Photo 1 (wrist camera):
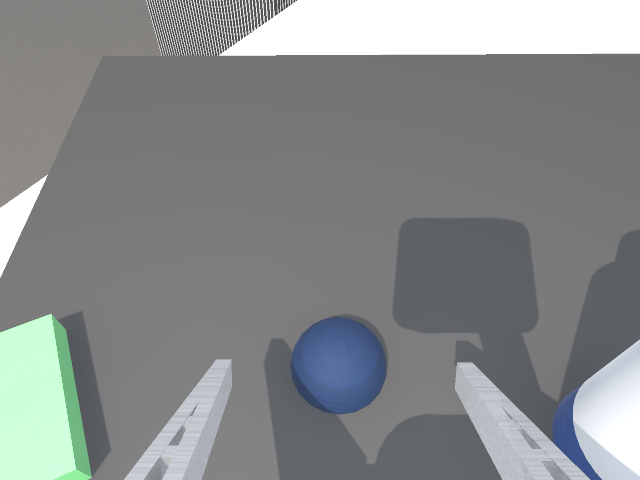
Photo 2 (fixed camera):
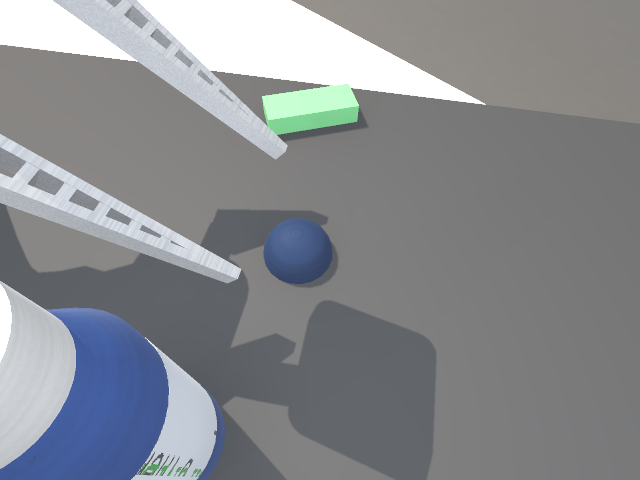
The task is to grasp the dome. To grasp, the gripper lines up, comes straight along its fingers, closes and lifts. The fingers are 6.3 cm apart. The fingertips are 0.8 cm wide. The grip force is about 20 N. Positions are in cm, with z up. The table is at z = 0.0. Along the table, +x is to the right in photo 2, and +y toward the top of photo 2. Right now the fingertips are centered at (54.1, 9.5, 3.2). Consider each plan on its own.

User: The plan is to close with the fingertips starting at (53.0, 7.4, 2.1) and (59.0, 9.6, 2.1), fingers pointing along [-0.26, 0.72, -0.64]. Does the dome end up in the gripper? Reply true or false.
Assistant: false

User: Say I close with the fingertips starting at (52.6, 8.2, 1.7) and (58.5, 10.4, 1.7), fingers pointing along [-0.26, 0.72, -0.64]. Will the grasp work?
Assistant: No

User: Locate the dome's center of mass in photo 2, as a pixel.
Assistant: (297, 245)
